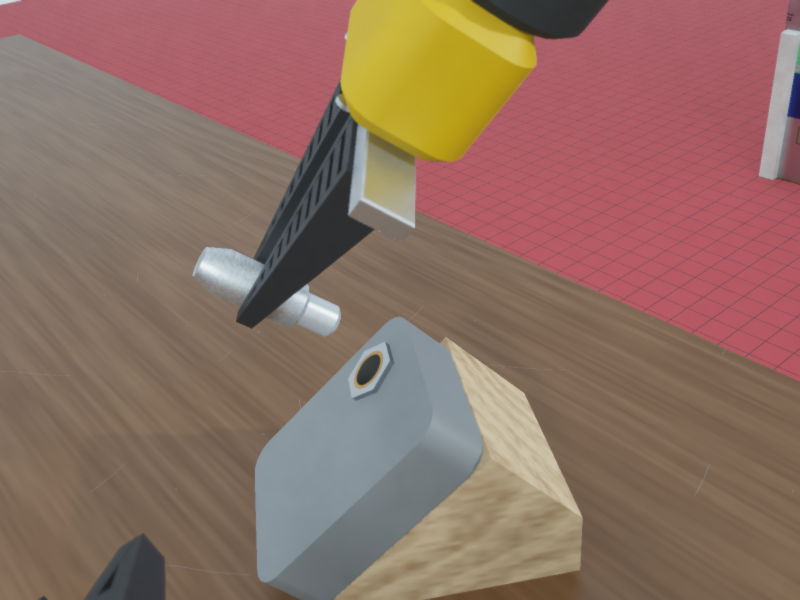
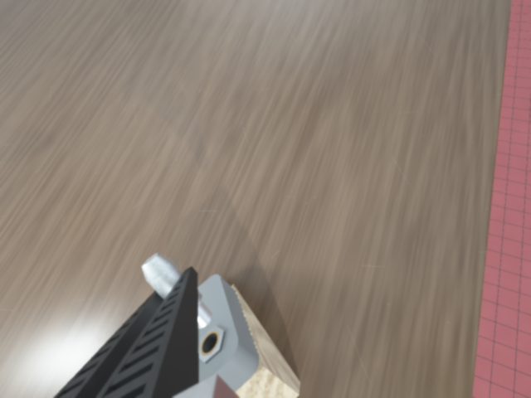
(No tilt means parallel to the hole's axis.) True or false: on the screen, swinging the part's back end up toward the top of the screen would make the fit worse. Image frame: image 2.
True
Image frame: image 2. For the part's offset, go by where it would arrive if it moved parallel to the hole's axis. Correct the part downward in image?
Yes
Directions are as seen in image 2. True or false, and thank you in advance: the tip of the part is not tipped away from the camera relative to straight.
True
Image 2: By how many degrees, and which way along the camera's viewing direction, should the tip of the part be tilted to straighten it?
9° away from the camera
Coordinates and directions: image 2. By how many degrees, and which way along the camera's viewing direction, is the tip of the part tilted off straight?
9° toward the camera
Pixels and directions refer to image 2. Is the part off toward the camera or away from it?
toward
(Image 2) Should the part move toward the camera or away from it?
away
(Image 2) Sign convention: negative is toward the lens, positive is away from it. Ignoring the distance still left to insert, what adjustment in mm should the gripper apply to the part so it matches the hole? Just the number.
7.2
